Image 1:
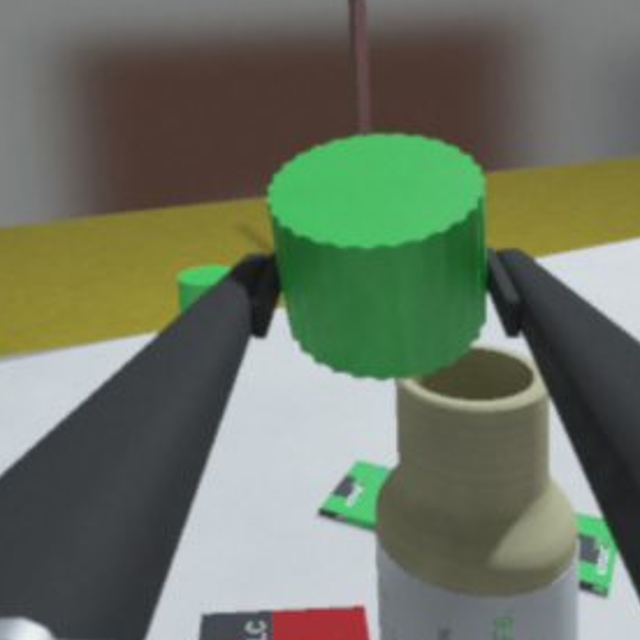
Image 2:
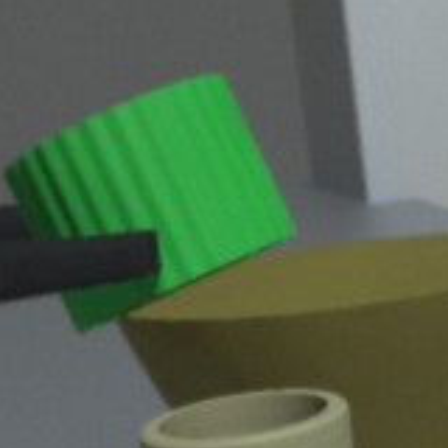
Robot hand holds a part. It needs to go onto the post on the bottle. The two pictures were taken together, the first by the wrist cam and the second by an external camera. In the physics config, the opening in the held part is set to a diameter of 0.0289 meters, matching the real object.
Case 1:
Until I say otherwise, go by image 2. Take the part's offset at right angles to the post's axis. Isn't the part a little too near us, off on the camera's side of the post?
No

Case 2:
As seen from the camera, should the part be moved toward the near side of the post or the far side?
near

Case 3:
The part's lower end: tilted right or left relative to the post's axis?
right

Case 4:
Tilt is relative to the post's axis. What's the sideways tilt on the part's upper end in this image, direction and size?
Left, 17°

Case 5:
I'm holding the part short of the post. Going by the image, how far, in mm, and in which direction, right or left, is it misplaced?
4.9 mm, left

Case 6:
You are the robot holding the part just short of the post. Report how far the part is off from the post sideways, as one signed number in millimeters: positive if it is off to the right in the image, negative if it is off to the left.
-4.9 mm

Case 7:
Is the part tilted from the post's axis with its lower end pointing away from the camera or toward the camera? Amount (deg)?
9° toward

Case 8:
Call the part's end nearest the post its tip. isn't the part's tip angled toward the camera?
yes
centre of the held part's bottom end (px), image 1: [385, 308]
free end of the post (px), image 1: [470, 371]
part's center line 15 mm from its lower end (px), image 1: [378, 234]
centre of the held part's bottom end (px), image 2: [189, 283]
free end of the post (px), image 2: [243, 414]
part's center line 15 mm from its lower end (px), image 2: [143, 186]
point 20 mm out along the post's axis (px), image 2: [223, 264]
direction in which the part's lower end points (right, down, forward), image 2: [0.43, 0.90, -0.01]
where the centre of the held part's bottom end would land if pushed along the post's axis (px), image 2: [204, 393]
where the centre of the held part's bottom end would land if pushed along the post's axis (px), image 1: [388, 397]
